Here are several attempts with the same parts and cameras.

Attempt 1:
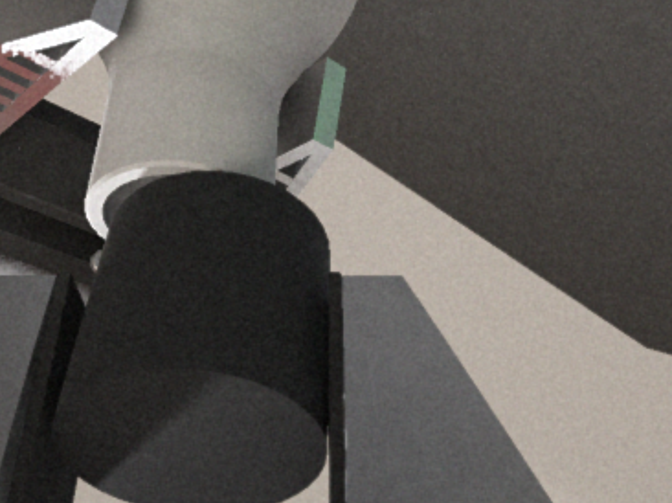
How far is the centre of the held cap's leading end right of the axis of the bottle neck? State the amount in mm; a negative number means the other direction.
+5.5
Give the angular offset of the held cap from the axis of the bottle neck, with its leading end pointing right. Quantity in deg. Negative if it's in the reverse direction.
+3
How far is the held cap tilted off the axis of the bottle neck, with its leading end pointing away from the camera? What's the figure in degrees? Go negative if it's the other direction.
+11
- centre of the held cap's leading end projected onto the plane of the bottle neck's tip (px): (221, 232)
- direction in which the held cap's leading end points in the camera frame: [0.02, -0.64, 0.77]
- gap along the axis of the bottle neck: 2.8 mm

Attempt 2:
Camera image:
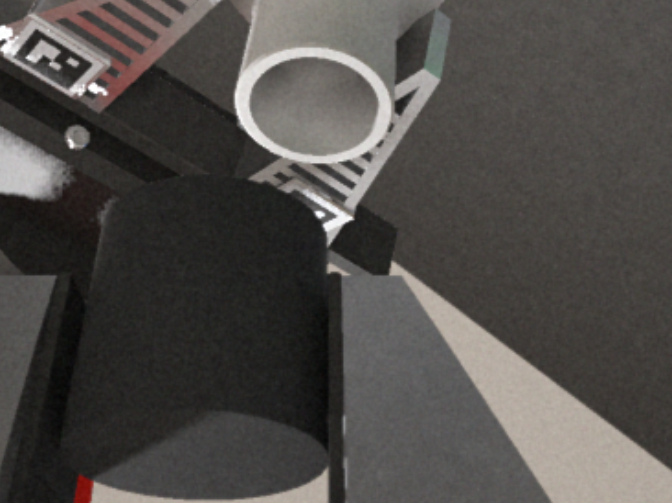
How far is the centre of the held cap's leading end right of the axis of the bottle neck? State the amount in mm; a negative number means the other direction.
-10.3
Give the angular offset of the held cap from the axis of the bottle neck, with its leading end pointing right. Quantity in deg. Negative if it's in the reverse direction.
-6
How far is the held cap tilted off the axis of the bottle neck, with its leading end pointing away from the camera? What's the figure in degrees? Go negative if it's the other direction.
-7
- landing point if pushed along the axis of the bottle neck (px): (245, 103)
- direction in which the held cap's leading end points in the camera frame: [0.00, -0.77, 0.64]
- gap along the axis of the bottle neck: 26.6 mm

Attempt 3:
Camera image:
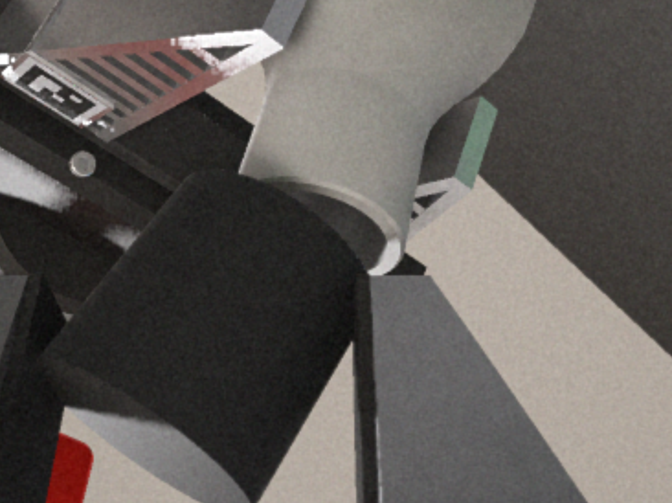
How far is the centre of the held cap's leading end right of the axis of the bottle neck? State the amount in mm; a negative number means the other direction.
-4.4
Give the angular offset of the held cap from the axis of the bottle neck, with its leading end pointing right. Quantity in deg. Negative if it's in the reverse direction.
+17
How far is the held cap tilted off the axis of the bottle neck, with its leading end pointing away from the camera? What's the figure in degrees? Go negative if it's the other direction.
-3
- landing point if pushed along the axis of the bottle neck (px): (282, 220)
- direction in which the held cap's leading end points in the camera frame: [0.49, -0.68, 0.55]
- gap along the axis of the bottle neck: 4.2 mm

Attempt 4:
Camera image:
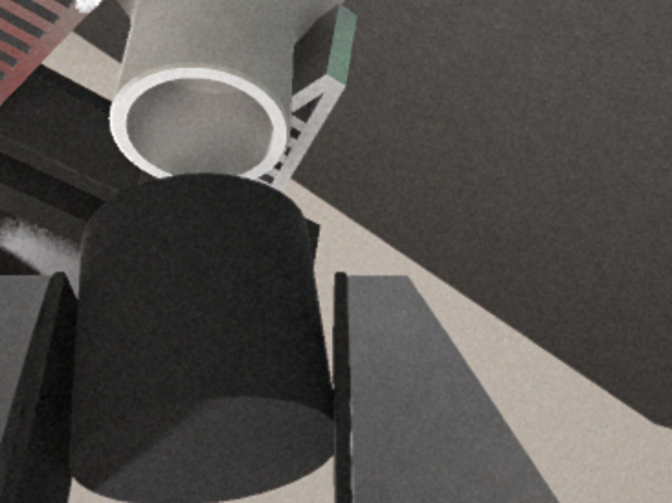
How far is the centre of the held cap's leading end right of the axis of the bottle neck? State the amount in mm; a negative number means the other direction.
+1.4
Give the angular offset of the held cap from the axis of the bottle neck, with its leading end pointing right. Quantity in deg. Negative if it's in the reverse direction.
-8
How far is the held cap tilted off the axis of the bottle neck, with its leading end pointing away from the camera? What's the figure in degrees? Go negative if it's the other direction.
-1
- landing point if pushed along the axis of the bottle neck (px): (206, 163)
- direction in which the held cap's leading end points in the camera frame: [-0.14, -0.74, 0.66]
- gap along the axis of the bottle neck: 13.5 mm

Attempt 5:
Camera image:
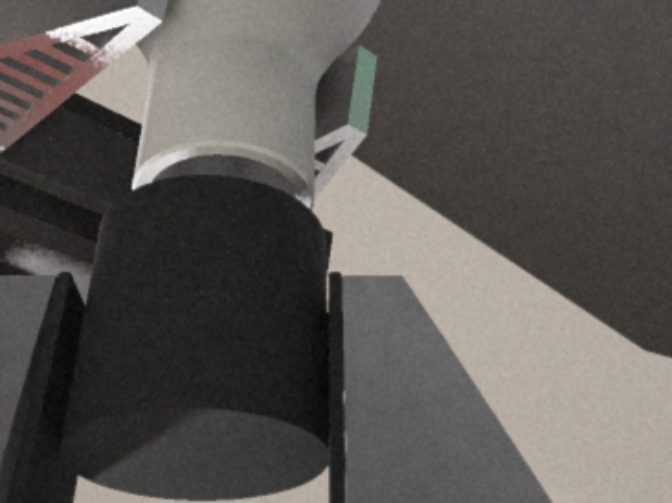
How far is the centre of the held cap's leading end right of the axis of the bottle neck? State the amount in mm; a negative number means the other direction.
-0.8
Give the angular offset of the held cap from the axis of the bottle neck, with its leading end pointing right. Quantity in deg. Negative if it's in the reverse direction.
-1
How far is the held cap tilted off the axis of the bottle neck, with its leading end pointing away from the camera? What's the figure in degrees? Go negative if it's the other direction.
0
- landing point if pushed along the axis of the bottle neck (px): (217, 200)
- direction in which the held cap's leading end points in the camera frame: [-0.02, -0.77, 0.64]
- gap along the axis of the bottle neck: 6.1 mm
